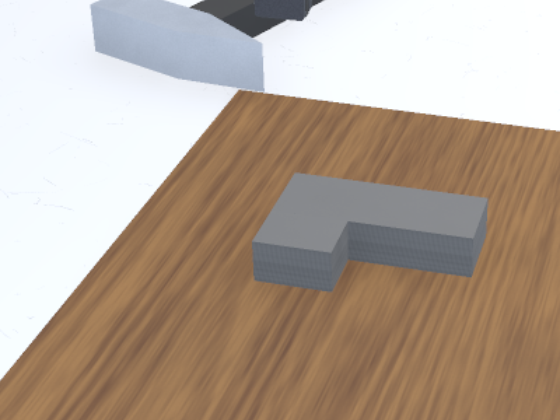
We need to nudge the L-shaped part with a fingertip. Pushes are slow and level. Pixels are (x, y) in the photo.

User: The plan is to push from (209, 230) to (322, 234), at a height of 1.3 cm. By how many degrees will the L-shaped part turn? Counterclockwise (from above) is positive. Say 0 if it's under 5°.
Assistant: 11

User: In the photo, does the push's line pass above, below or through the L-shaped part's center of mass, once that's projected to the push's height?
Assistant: Below it

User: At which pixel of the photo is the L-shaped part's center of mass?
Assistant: (363, 229)
